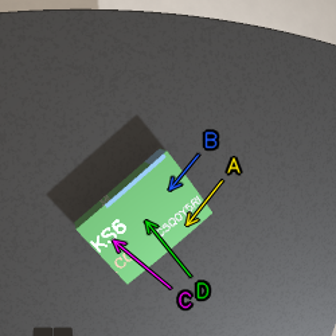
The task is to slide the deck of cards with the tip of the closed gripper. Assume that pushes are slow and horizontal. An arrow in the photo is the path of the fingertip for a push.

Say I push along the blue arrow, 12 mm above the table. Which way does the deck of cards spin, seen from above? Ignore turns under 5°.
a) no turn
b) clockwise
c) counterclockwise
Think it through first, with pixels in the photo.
The push goes from (198, 154) to (170, 189).
In the photo, it goes mostly down.
The center of mass is at (144, 217).
The push's line passes through the center of mass.
Pushing down, through the center of mass, slides it with almost no turn.
Answer: a
